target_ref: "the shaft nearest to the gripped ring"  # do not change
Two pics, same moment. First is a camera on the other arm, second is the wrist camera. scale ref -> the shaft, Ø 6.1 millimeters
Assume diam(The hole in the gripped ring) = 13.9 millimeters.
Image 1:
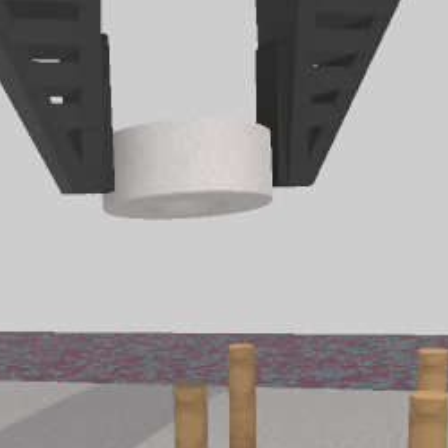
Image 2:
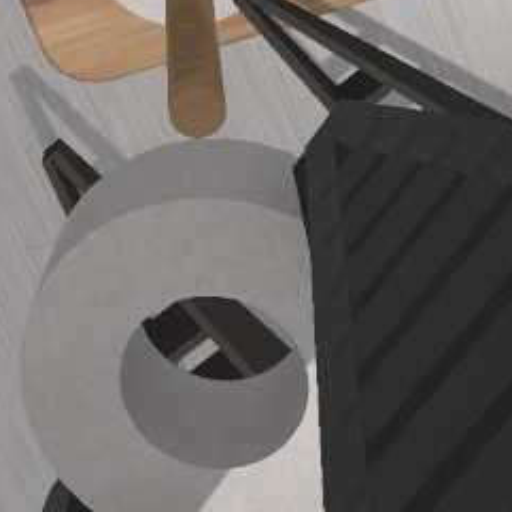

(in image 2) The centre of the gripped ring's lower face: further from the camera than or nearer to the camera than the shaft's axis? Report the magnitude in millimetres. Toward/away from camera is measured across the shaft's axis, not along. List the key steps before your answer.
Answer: Image 2: leading end at [221, 303], shaft at [197, 112]
Image 1: leading end at [187, 207], shaft at [190, 385]
Let g be the gap along the axis, d the offset away from image 2's camera, and s the offset to the right in image 2
s ≈ 0.8 mm
In image 2 it looks 15.4 mm out along the axis: 0.47 g + 0.88 d - 0.01 s = 15.4
In image 1 it looks 30.4 mm out along the axis: 0.98 g - 0.19 d - 0.11 s = 30.4
Solving: g = 31.3 mm, d = 0.8 mm
So: further, 0.8 mm
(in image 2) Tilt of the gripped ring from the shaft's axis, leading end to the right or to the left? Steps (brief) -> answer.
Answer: Leading end at [221, 303]
10 mm back along its center line: [214, 374]
If it were straight, that would be at [228, 388]
The difference has a component of 13.1 px to the left
At about 13.5 px/mm, that's 13.1 / 13.5 = 1.0 mm
Its tail end leans asin(1.0 / 10) = 6° that way, so its leading end points to the right
So: right
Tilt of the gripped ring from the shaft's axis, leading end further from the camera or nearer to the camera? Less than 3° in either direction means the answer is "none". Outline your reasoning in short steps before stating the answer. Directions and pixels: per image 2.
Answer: Leading end at [221, 303]
10 mm back along its center line: [214, 374]
If it were straight, that would be at [228, 388]
The difference has a component of 13.5 px nearer to the camera
At about 11.34 px/mm, that's 13.5 / 11.34 = 1.2 mm
Its tail end leans asin(1.2 / 10) = 7° that way, so its leading end points further from the camera
So: further
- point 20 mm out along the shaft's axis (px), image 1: [187, 273]
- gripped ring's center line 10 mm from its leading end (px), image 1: [184, 147]
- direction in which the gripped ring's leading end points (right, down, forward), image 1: [0.05, 1.00, 0.07]
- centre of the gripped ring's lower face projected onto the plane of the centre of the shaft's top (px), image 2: [205, 117]
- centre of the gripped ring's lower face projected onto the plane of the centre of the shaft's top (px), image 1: [191, 386]
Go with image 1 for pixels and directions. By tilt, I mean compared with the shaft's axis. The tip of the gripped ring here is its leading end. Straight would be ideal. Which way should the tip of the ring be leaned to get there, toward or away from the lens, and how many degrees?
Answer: Away from the lens, 9°
